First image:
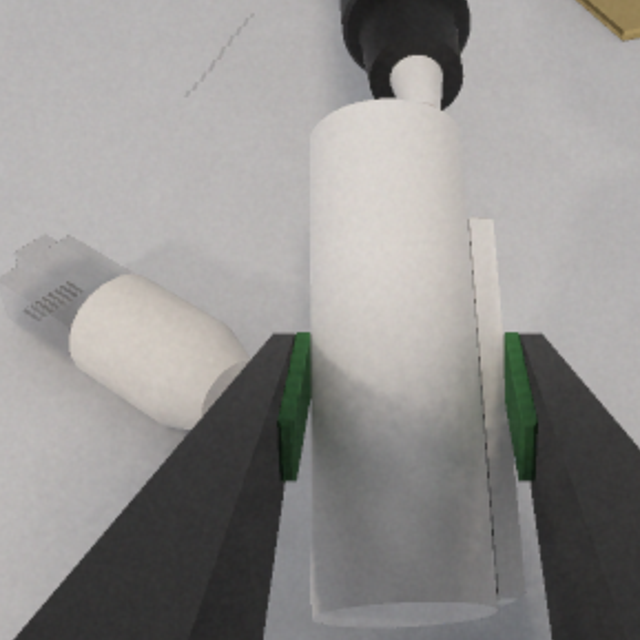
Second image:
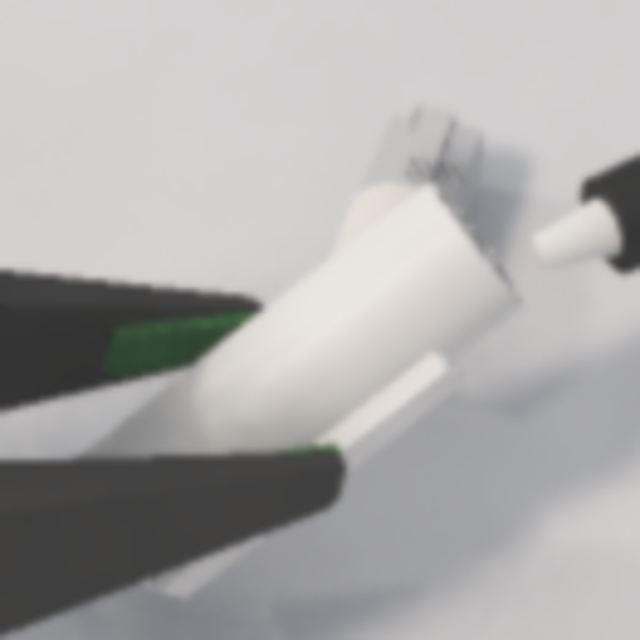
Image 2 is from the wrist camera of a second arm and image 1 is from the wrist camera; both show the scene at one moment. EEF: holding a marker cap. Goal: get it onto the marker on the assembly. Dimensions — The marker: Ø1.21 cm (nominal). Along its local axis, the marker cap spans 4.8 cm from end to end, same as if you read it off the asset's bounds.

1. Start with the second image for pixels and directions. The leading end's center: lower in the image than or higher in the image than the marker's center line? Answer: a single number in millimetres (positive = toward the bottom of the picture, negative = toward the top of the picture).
-3.3

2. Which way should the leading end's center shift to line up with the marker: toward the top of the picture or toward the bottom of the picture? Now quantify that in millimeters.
3.3 mm down

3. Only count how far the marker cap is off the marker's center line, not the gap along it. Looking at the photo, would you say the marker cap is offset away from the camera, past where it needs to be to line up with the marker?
Yes

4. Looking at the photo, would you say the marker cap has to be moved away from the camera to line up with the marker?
No

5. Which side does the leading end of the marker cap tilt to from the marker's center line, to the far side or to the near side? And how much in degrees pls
21° to the near side

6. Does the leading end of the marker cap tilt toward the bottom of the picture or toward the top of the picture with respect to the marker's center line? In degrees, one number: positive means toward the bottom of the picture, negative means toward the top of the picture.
-15
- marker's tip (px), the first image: (423, 116)
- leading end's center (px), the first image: (386, 139)
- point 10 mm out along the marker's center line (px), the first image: (433, 167)
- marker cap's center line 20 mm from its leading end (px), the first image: (393, 314)
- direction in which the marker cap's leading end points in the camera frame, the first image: [-0.04, -0.89, 0.44]
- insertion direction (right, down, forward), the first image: [-0.09, -0.61, 0.79]
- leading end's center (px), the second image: (479, 244)
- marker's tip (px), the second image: (537, 255)
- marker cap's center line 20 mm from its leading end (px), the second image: (326, 362)
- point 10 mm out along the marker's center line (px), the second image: (450, 292)
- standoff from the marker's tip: 4.3 mm
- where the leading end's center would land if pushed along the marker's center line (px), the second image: (516, 229)
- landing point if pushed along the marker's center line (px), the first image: (383, 118)

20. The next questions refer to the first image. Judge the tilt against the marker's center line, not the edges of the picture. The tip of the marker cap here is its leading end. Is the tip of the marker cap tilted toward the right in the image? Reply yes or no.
yes

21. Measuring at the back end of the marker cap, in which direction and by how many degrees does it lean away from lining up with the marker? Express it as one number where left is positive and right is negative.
+5°
